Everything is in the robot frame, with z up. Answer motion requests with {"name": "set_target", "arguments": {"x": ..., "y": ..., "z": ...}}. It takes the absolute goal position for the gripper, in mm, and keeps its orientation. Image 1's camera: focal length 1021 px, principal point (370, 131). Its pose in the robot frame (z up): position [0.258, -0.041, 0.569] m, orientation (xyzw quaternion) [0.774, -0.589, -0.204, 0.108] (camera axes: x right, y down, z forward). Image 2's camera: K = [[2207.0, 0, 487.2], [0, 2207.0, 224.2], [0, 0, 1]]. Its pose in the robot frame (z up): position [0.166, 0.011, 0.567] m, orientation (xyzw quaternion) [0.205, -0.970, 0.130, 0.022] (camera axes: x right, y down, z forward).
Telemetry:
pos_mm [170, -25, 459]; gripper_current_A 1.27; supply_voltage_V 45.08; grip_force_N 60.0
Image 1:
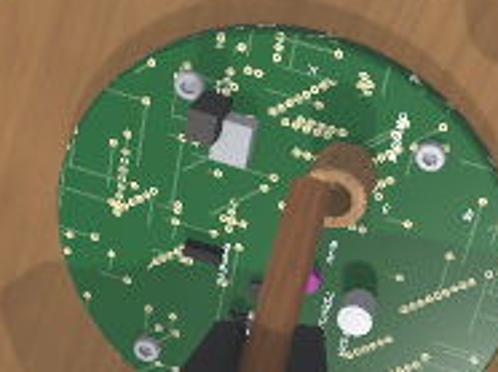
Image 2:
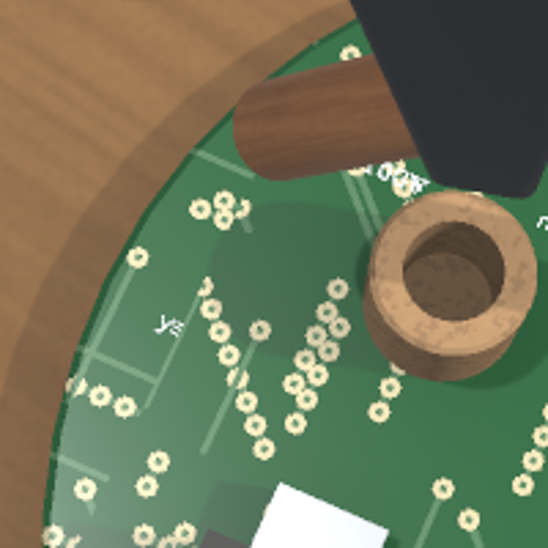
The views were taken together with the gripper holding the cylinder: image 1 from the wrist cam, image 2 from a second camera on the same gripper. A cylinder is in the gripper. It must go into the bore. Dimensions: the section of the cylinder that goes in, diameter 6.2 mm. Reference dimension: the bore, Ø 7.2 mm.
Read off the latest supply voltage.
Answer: 45.08 V
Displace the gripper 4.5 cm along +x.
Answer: {"name": "set_target", "arguments": {"x": 215, "y": -25, "z": 459}}
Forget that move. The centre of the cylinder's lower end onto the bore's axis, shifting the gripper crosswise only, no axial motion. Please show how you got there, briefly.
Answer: Now at [170, -25, 459]
Move by [-13, -1, 0]
x: 170 - 13 = 157
y: -25 - 1 = -26
z: 459 + 0 = 459
=> {"name": "set_target", "arguments": {"x": 157, "y": -26, "z": 459}}
